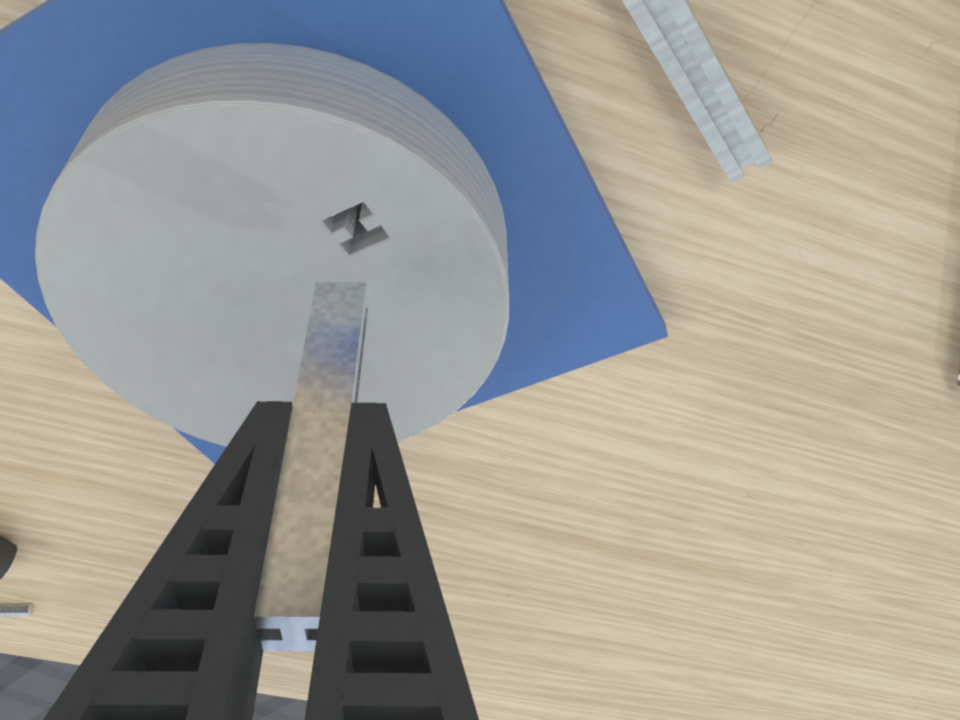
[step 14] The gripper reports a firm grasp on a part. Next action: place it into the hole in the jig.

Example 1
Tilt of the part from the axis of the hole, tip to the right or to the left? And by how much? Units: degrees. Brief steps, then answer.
Tip at (343, 301)
50 mm back along its center line: (296, 612)
If it were straight, that would be at (294, 614)
The difference has a component of 2.3 px to the right
At about 9.67 px/mm, that's 2.3 / 9.67 = 0.2 mm
Its tail end leans asin(0.2 / 50) = 0° that way
So: 0°
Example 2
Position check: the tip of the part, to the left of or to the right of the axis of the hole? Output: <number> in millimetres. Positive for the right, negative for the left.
-0.3
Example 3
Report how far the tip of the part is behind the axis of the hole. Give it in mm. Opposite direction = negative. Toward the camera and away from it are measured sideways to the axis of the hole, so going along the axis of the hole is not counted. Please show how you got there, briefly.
Tip at (343, 301), hole at (355, 230)
Gap along the axis ≈ 10.9 mm
Pushed straight in, it lands at (350, 254)
Its miss has a component of 25.1 px away from the viewer
Scale that way ≈ 5.24 px/mm
Offset = 25.1 / 5.24 = 4.8 mm
So: 4.8
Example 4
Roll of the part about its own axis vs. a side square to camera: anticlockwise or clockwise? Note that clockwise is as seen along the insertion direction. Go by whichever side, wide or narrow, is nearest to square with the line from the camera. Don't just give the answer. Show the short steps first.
Across its tip, its midline runs from (318, 301) to (367, 301)
Square to the camera, that would run from (318, 297) to (367, 305)
So it's rolled about 11° anticlockwise
So: anticlockwise
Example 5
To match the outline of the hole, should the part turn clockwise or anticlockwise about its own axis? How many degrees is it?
anticlockwise, 29°
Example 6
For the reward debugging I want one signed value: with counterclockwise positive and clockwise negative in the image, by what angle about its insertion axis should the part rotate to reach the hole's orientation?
29°
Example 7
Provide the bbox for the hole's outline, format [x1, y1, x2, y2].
[322, 204, 389, 254]
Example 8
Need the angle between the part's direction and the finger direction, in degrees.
1°
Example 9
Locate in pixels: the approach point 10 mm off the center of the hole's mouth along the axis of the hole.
(349, 272)
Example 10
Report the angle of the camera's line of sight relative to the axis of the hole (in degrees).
37°
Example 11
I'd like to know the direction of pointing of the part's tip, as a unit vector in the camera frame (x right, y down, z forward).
[-0.01, -0.70, 0.72]
